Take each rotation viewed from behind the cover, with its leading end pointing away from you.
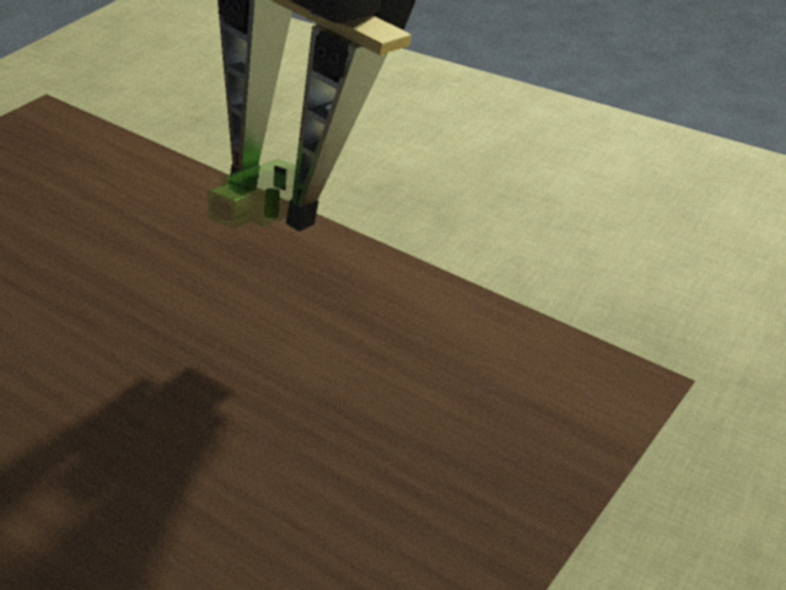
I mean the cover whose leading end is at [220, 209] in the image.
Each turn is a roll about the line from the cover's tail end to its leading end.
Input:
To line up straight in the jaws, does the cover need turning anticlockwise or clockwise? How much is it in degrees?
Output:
Anticlockwise, 10 degrees
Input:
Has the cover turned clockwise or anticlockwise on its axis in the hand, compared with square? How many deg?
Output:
Clockwise, 10 degrees
